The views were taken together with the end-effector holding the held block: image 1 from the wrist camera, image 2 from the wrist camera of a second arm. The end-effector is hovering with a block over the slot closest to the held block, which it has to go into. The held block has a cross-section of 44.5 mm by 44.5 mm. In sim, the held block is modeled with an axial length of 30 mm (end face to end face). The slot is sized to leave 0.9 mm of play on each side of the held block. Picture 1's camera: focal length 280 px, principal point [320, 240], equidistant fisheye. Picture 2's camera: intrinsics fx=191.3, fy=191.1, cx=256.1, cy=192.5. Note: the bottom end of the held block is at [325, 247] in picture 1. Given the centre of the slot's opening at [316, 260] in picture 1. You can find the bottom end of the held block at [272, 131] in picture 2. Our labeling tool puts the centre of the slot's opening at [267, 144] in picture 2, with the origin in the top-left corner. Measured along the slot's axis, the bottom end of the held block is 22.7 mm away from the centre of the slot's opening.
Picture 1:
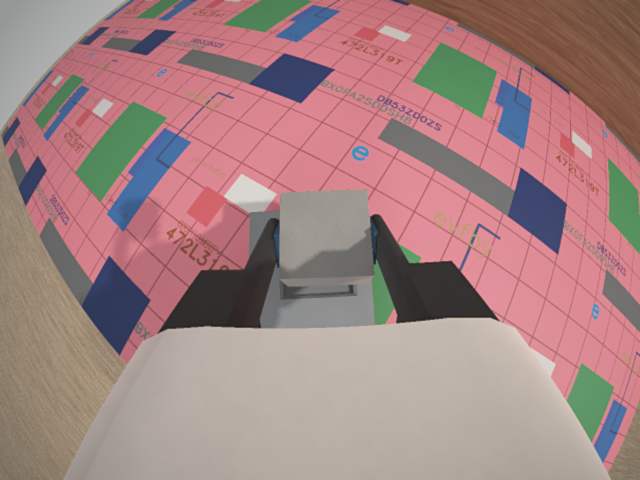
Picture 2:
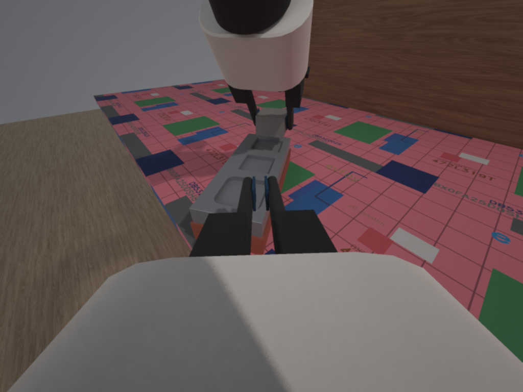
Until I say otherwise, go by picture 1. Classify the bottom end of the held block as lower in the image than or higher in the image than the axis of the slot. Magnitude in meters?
higher, 0.002 m
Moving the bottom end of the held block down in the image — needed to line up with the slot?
yes
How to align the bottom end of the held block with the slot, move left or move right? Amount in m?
left, 0.006 m
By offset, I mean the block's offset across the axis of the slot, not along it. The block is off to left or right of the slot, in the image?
Right
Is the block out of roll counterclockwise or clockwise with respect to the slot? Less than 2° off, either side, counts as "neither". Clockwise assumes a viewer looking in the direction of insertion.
neither
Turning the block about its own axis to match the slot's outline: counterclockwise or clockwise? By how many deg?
counterclockwise, 1.0°
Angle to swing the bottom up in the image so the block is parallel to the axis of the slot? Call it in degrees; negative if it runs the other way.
-1.0
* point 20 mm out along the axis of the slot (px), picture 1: [315, 252]
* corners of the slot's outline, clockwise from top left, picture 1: [281, 229], [349, 225], [354, 292], [282, 296]
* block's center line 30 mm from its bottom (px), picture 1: [325, 232]
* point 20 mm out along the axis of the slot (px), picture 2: [268, 132]
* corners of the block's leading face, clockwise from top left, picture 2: [262, 125], [287, 127], [283, 138], [255, 135]
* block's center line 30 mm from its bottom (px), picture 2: [273, 112]
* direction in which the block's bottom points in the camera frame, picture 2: [0.01, 0.76, 0.64]
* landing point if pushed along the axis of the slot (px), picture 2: [271, 144]
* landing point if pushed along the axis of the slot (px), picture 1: [326, 256]
